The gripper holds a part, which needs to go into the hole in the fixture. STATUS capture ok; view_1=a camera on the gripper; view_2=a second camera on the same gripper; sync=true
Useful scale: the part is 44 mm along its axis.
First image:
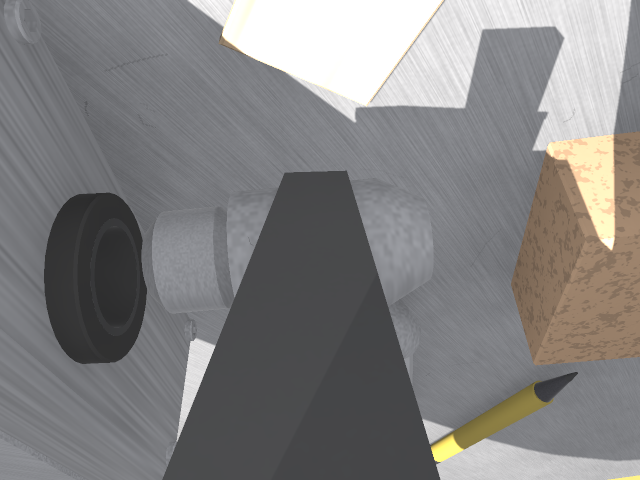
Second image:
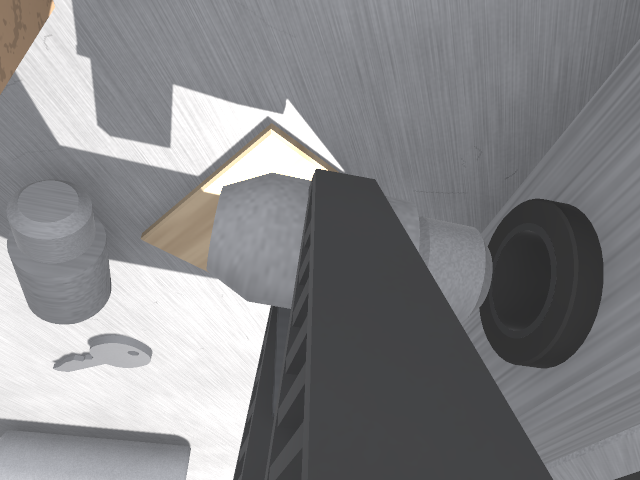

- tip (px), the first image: [154, 263]
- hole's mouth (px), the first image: [117, 276]
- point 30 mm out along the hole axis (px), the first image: [299, 268]
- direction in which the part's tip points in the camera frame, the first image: [-1.00, 0.09, 0.02]
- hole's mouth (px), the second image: [519, 280]
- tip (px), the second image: [475, 277]
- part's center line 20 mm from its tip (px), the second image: [361, 255]
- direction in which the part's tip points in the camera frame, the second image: [0.97, 0.19, 0.14]
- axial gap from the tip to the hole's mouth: 6.7 mm
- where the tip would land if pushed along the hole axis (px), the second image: [511, 283]
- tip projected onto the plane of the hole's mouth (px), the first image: [113, 265]

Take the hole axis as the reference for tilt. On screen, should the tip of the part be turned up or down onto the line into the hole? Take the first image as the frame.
up

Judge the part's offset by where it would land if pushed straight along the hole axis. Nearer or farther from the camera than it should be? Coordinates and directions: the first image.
nearer

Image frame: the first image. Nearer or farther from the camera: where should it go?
farther

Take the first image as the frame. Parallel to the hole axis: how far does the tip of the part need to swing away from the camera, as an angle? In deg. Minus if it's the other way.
+1

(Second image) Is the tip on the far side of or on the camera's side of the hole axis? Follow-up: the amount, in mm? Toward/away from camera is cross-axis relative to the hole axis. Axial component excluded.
2.2 mm to the far side

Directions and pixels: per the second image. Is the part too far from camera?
Yes
